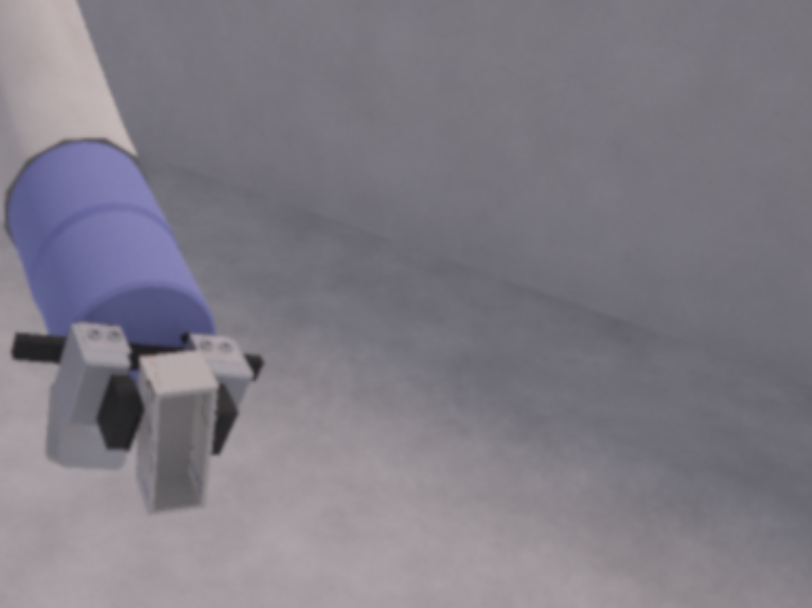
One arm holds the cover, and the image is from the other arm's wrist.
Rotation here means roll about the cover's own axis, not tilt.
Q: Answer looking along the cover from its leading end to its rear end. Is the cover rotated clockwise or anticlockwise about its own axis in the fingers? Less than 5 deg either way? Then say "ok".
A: anticlockwise
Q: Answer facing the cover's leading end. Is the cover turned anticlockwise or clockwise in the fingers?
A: anticlockwise
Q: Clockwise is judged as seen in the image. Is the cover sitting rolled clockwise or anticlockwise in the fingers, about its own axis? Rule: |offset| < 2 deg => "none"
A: anticlockwise
